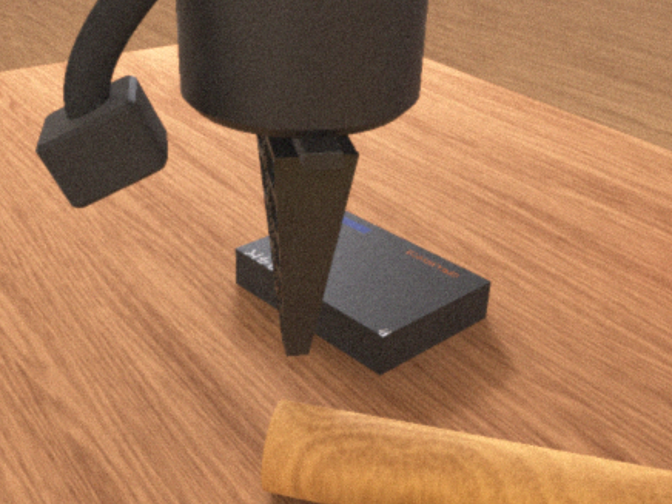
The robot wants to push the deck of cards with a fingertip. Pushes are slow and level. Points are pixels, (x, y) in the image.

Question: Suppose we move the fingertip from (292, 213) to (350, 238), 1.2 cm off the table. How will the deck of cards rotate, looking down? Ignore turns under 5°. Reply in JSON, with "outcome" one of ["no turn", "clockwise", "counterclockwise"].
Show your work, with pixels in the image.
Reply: In the image, it goes mostly right.
The center of mass is at (358, 282).
The push's line passes above the center of mass.
Pushing right, above the center of mass, turns it clockwise.
Answer: {"outcome": "clockwise"}
